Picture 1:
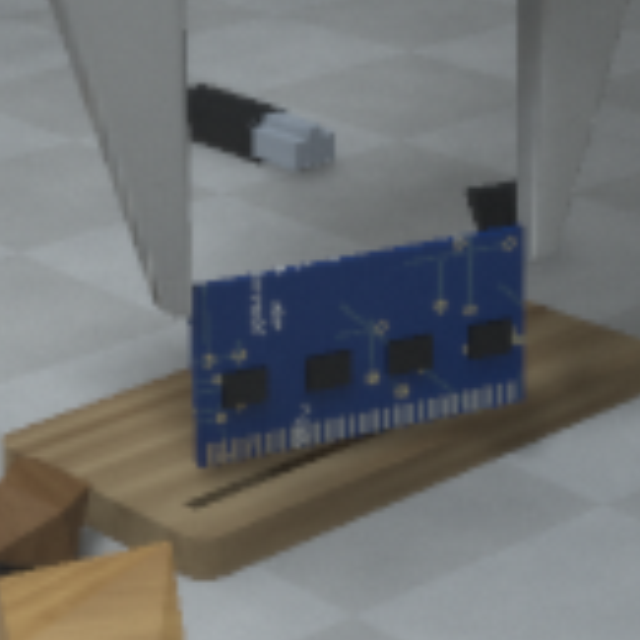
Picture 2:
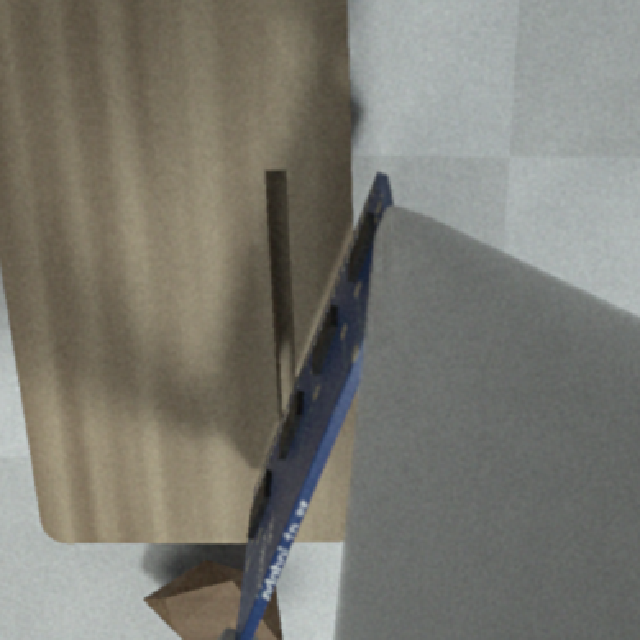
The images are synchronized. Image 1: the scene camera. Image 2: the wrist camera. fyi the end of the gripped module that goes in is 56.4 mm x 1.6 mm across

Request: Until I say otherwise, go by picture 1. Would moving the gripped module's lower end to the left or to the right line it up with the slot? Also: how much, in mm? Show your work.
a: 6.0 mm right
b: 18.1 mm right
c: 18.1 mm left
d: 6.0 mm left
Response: Leading end at (362, 432), slot at (325, 451)
Gap along the axis ≈ 3.8 mm
Pushed straight in, it lands at (363, 454)
Its miss has a component of 37.1 px to the right
Scale that way ≈ 6.19 px/mm
Offset = 37.1 / 6.19 = 6.0 mm
Answer: d

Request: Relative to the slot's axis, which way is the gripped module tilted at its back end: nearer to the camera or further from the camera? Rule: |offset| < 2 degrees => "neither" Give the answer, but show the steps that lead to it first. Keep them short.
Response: If it were straight, the gripped module would be seen about 66° from end-on
It's seen about 63° from end-on
Its back end leans 66 - 63 = 3° nearer to the camera, so its leading end points further from the camera
Answer: nearer

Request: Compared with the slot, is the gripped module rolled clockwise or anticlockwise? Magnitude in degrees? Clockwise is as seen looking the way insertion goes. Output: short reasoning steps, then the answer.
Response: Across its leading end, its midline runs from (202, 466) to (516, 400)
Matched to the slot, that would run from (234, 491) to (480, 378)
So it's rolled about 21° clockwise
Answer: clockwise, 21 degrees

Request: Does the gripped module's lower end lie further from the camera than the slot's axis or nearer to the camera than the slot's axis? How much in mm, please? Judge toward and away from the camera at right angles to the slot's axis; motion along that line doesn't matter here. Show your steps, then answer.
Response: Picture 1: leading end at (362, 432), slot at (325, 451)
Picture 2: leading end at (316, 341), slot at (285, 349)
Let g be the gap along the axis, d the offset away from picture 1's camera, and s the offset to the right in picture 1
s ≈ 6.0 mm
In picture 1 it looks 2.8 mm out along the axis: 0.91 g + 0.42 d = 2.8
In picture 2 it looks 4.4 mm across the axis (right is positive): -0.85 d + 0.53 s = 4.4
Solving: g = 3.7 mm, d = -1.4 mm
Answer: nearer, 1.4 mm

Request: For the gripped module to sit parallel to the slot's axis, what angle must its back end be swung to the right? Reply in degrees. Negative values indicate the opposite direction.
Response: 1
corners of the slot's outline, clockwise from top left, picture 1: (182, 503), (444, 397), (457, 402), (195, 509)
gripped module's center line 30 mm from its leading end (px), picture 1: (359, 261)
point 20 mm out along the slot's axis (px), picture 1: (323, 336)
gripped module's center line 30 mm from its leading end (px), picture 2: (312, 475)
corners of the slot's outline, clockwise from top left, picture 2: (264, 170), (286, 169), (303, 507), (283, 507)
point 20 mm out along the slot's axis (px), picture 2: (272, 423)
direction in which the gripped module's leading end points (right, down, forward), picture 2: [0.00, -0.33, 0.94]
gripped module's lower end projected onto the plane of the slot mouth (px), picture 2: (317, 329)

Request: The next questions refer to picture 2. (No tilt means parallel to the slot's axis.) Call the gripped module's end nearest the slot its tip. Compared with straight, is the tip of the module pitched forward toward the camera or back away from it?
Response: The tip is pitched forward toward the camera.

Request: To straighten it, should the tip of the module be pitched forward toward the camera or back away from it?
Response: The tip should be pitched back away from the camera.
